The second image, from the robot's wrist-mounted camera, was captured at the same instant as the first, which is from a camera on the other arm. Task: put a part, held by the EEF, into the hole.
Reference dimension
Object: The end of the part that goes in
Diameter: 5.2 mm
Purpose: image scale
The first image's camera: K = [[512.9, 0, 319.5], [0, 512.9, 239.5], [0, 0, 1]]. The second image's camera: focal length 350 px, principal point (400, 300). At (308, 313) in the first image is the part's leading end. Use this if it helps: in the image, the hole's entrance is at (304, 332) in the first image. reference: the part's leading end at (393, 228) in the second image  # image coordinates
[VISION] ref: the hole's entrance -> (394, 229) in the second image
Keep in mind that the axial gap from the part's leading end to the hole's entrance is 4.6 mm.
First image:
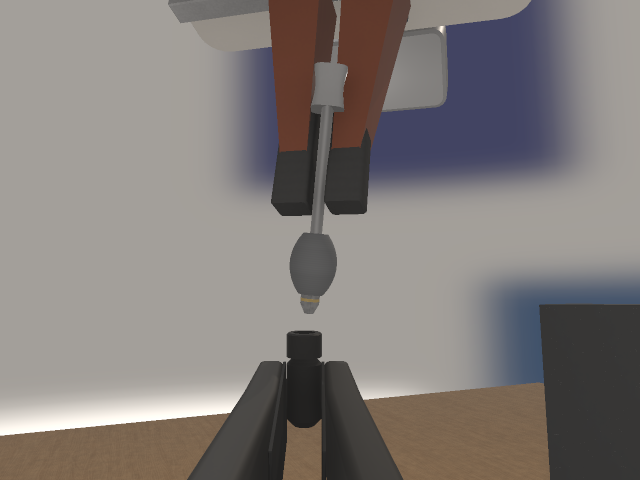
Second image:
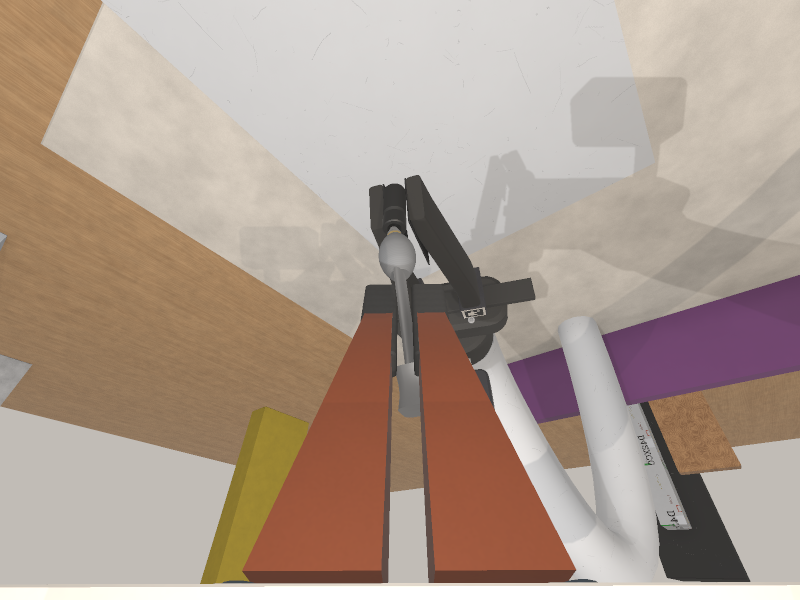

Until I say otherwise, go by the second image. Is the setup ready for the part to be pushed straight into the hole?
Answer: Not yet. Tilt the part's back end 6° left, pivoting on its leading end. Shift the part 4.4 mm away from the camera. Then slide it straight in.
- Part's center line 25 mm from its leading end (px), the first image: (317, 222)
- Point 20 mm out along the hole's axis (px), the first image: (304, 256)
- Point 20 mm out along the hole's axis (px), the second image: (394, 268)
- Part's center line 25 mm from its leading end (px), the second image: (400, 283)
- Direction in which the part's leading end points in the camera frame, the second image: [-0.10, -0.82, 0.56]
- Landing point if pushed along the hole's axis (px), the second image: (393, 220)
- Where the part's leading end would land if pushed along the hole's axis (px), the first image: (308, 330)
